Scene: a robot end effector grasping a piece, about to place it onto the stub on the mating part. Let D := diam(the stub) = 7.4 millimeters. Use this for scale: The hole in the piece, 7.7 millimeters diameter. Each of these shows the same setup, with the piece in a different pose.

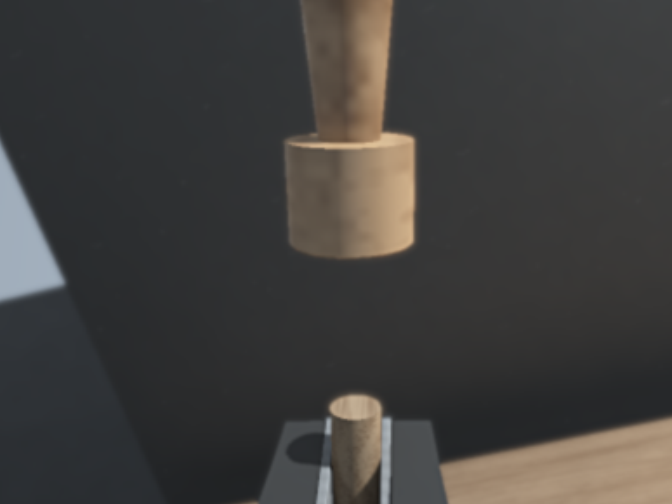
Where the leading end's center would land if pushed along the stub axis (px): (355, 406)

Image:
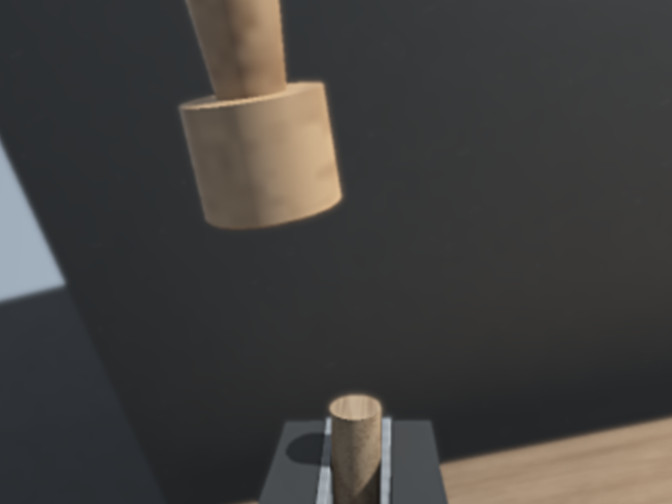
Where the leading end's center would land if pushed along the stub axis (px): (287, 432)

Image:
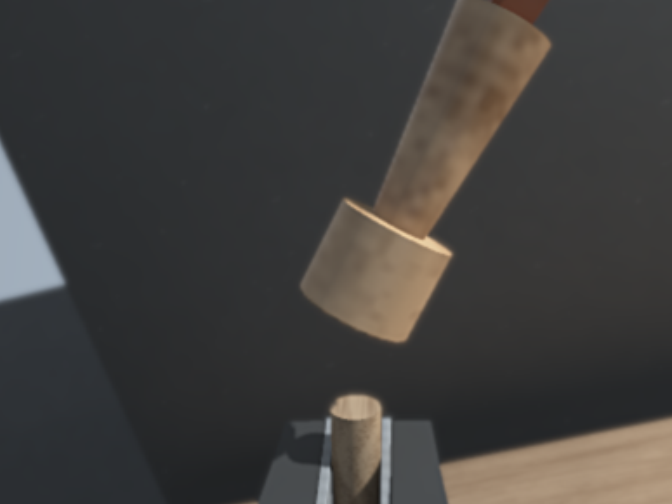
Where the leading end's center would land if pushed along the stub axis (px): (355, 406)

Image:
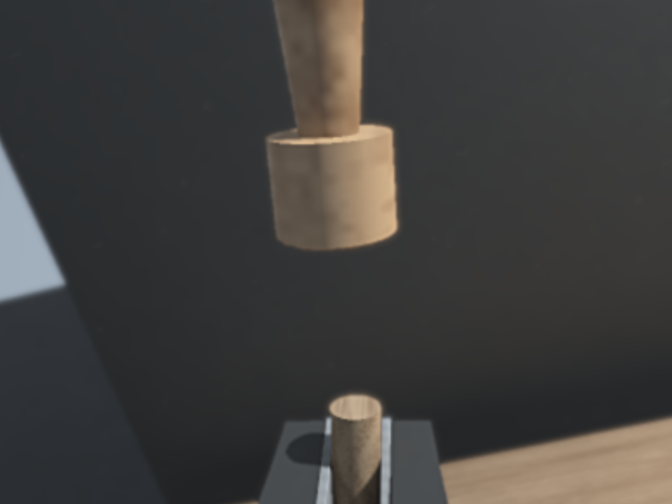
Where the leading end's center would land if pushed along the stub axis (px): (341, 396)

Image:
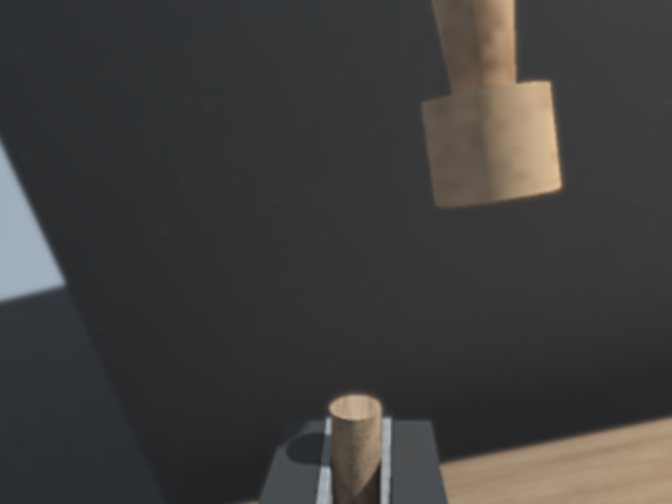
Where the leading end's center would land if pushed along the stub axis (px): (487, 403)

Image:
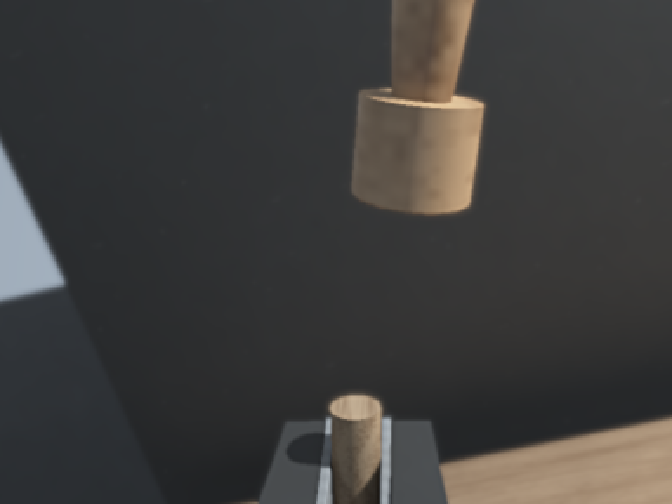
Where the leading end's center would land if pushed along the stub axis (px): (409, 388)

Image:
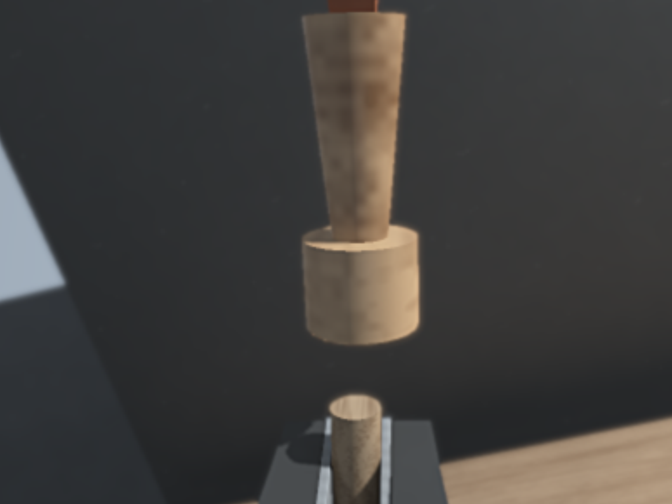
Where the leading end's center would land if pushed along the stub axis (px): (363, 388)

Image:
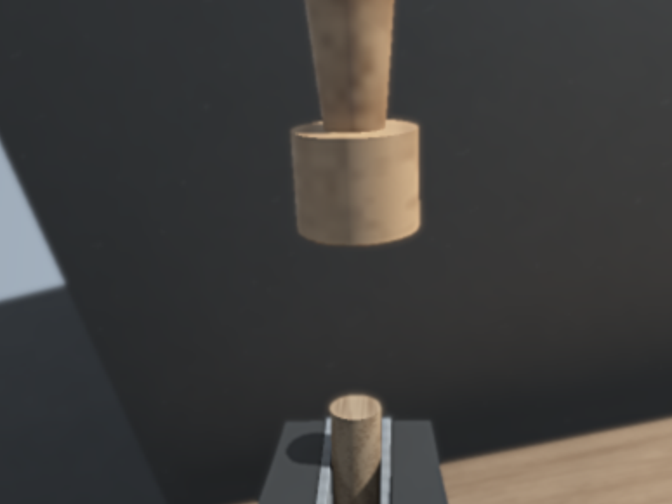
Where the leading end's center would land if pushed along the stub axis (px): (361, 399)
